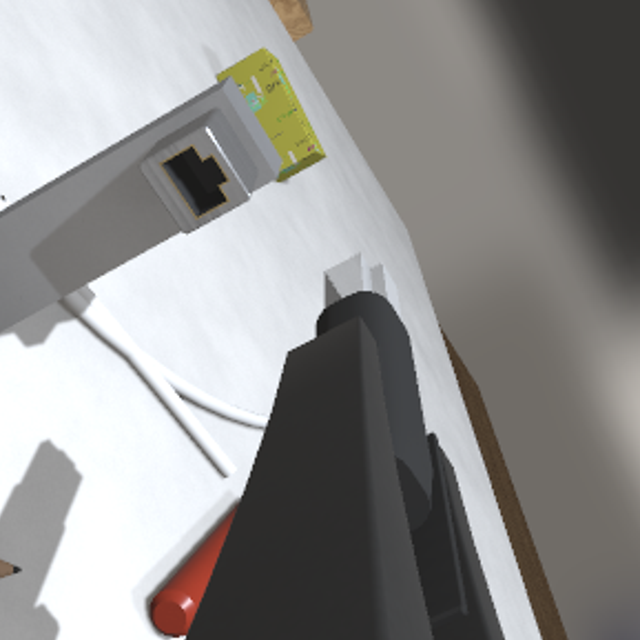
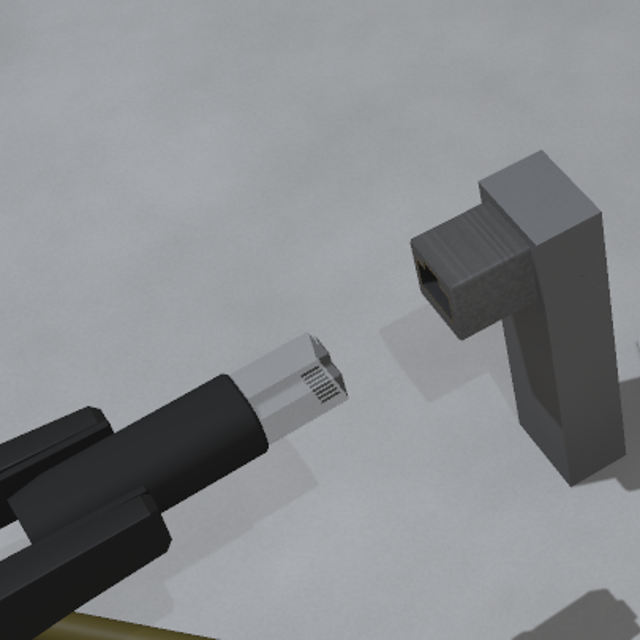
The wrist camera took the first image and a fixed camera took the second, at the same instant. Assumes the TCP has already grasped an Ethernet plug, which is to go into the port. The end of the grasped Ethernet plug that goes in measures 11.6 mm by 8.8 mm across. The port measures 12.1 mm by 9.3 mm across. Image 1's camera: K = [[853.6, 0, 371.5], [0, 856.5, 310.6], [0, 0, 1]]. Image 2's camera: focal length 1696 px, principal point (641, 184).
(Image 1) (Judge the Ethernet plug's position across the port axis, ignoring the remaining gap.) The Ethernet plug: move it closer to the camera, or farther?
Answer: Closer
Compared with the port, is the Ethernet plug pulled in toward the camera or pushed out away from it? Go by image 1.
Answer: Pushed out
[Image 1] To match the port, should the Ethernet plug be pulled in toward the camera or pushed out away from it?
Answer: Pulled in
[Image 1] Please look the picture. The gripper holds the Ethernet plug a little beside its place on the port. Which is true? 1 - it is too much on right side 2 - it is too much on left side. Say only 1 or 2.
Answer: 1
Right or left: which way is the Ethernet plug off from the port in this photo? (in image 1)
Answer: It's off to the right.
